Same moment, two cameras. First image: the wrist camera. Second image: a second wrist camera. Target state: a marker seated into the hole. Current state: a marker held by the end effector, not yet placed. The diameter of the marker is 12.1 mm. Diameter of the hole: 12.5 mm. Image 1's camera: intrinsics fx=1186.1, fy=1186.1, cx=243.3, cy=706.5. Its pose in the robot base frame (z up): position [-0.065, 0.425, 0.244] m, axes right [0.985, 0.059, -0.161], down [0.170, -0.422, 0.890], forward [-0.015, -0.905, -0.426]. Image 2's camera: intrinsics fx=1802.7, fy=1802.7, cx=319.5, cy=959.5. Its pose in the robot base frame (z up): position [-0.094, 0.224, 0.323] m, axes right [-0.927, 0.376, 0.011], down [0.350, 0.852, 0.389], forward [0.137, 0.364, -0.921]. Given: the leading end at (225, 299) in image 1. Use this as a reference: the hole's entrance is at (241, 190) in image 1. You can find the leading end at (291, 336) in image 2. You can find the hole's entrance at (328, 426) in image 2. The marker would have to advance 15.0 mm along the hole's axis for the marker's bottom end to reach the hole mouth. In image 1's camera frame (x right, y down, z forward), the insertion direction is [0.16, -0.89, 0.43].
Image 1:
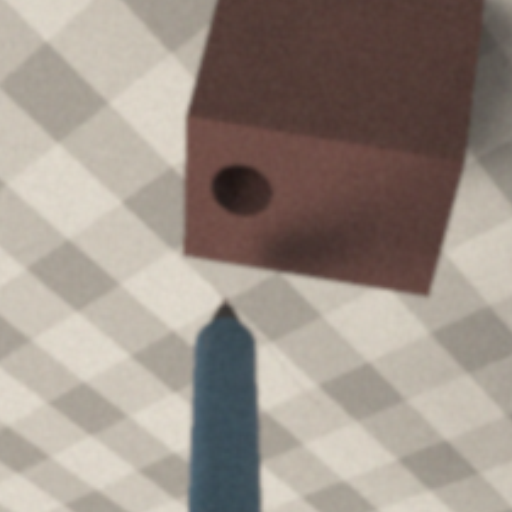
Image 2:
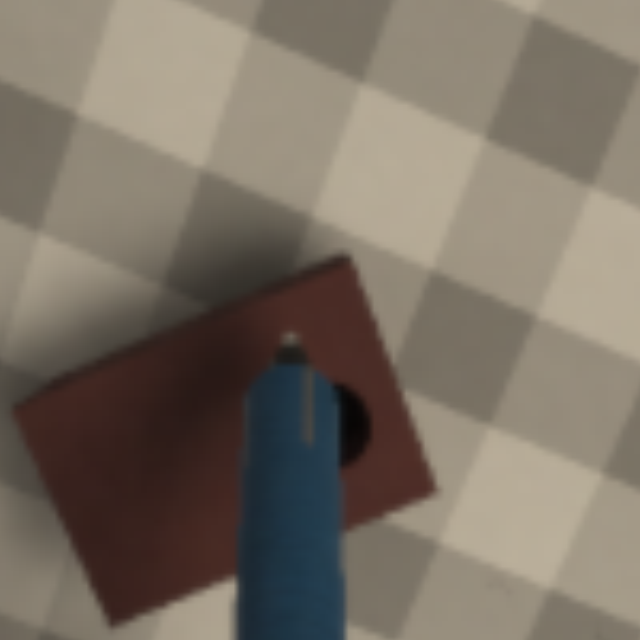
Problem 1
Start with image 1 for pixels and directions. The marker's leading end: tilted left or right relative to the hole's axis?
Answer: left
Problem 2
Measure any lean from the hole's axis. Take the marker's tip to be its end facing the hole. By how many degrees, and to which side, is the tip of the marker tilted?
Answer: 6° to the left
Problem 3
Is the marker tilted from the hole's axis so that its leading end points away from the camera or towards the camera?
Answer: away
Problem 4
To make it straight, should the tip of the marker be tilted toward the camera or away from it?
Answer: The tip should be tilted 21° toward the camera.
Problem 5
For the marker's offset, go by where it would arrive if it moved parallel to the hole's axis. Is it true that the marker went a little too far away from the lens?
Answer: Yes
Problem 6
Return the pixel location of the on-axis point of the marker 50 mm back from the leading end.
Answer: (225, 431)
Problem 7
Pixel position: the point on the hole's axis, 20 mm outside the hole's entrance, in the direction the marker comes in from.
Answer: (225, 264)
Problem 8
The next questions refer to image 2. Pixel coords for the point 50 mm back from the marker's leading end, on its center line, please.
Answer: (290, 536)
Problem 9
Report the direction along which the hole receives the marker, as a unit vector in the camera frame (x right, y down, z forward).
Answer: [-0.01, -0.39, 0.92]
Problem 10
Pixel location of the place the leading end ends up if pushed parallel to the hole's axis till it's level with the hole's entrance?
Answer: (291, 329)
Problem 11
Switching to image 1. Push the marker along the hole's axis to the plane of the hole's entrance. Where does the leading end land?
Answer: (237, 246)
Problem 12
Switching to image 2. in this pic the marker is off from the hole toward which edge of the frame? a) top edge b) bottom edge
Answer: a
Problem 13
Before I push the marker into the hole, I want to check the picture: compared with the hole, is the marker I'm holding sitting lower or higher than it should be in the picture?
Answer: higher
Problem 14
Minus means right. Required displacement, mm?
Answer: -5.3 mm
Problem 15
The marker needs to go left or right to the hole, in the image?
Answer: Right
